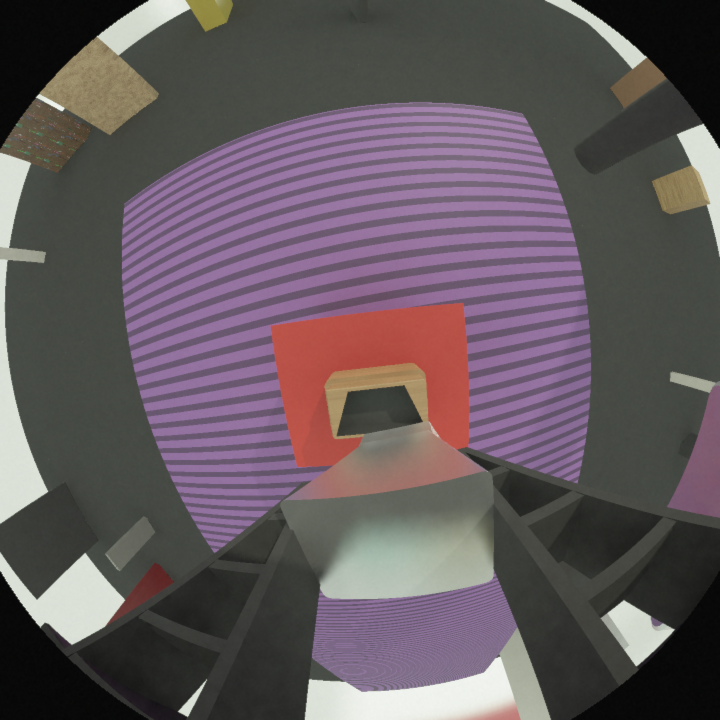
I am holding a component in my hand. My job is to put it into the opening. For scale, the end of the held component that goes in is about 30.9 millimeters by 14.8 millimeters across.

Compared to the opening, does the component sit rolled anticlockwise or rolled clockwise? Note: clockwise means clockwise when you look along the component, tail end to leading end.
anticlockwise
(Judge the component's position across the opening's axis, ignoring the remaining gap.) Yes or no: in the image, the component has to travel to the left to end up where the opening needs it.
Yes
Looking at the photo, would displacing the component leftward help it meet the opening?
Yes
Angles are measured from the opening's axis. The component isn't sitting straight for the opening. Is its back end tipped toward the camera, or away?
Toward
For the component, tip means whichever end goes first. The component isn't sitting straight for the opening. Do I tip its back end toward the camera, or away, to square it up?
Away
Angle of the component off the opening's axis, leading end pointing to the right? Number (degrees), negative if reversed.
7
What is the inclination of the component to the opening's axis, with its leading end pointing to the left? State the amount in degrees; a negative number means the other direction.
-7
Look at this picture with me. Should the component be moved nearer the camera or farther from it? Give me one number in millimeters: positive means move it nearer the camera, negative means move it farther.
+4.7 mm
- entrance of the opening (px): (378, 410)
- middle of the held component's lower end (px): (401, 449)
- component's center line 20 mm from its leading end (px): (399, 481)
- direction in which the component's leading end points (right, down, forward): [0.17, -0.06, 0.98]
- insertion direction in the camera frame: [0.02, -0.14, 0.99]
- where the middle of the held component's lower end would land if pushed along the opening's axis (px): (393, 419)
